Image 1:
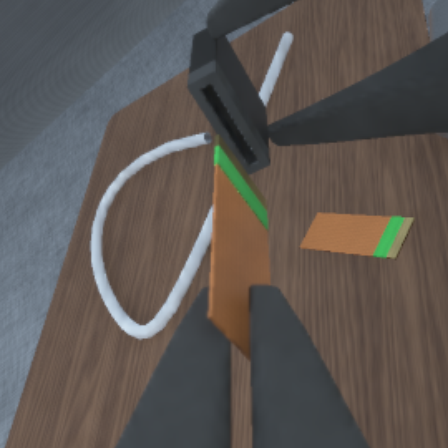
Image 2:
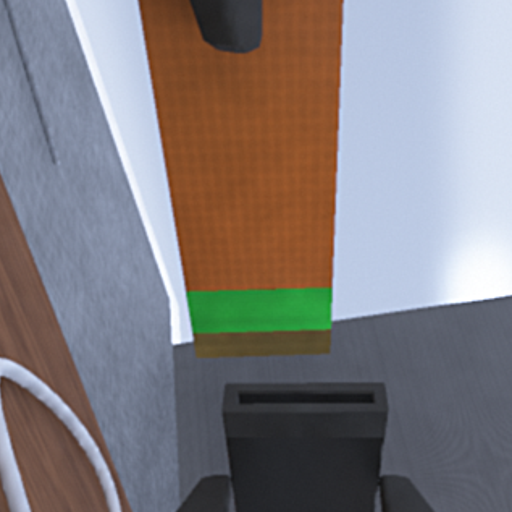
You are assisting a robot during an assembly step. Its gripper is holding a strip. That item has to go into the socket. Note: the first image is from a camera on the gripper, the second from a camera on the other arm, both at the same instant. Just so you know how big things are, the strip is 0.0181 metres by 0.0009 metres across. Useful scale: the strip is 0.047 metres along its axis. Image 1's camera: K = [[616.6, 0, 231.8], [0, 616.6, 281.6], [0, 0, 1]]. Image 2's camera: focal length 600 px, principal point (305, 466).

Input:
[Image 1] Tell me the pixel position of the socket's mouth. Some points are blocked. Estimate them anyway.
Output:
(230, 127)
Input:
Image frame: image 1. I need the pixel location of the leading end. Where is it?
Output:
(241, 169)
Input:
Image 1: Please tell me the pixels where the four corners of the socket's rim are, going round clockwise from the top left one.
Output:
(200, 90), (210, 84), (258, 161), (248, 165)
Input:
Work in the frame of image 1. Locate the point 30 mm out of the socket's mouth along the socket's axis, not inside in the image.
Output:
(229, 219)
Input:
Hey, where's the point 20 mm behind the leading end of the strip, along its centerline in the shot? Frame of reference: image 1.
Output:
(242, 233)
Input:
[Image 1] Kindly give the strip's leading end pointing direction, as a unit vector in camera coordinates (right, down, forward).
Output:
[0.00, -0.69, 0.72]
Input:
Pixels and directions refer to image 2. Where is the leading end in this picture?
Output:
(263, 354)
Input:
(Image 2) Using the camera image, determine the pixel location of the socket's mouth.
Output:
(305, 397)
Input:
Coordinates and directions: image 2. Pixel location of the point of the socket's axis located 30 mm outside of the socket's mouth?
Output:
(305, 183)
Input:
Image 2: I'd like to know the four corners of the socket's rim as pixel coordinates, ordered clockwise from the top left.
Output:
(238, 392), (372, 391), (373, 401), (237, 402)
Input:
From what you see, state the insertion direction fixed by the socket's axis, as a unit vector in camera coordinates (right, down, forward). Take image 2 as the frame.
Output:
[0.00, 0.67, 0.74]
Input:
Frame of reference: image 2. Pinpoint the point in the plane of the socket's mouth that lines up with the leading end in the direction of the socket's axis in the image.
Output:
(266, 394)
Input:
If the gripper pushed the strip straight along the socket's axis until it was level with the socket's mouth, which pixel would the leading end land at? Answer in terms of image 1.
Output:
(241, 150)
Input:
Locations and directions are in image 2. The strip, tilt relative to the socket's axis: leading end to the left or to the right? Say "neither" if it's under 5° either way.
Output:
neither
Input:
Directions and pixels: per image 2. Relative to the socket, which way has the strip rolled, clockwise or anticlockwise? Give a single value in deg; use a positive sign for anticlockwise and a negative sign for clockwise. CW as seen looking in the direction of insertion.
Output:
3
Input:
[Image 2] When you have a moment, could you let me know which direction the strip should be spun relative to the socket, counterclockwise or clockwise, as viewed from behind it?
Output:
Clockwise
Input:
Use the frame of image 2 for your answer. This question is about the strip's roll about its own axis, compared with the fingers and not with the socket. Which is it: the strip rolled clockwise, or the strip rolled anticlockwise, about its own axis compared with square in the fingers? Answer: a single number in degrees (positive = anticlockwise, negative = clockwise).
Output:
31
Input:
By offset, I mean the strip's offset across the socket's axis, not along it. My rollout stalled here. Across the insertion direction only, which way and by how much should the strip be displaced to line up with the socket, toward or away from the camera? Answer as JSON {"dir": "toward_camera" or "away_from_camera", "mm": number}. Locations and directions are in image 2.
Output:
{"dir": "toward_camera", "mm": 0.8}
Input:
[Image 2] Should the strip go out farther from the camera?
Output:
No
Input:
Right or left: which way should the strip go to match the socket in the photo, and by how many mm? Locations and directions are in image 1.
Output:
Left, 2.2 mm
